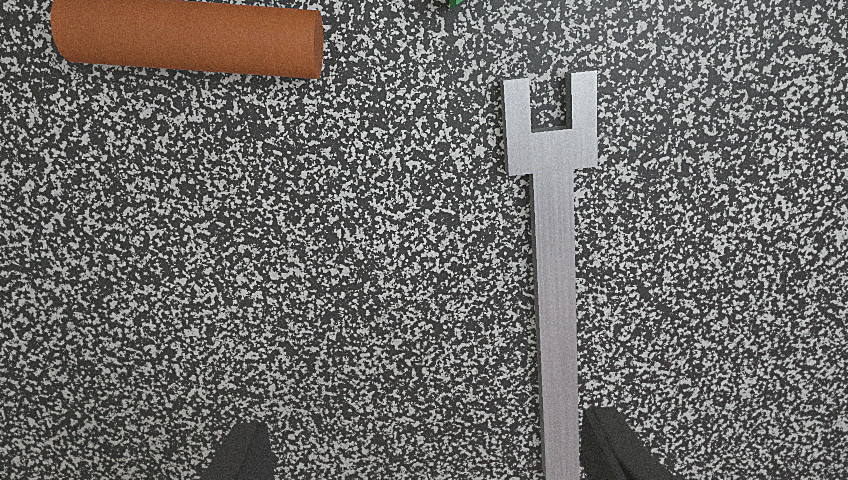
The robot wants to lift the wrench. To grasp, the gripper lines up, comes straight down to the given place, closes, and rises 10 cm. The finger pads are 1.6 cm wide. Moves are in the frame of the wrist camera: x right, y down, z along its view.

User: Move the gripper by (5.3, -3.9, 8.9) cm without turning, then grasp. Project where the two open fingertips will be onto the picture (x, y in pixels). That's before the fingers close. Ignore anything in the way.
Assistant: (453, 280) and (649, 272)

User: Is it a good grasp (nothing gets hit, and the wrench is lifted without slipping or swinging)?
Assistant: Yes.
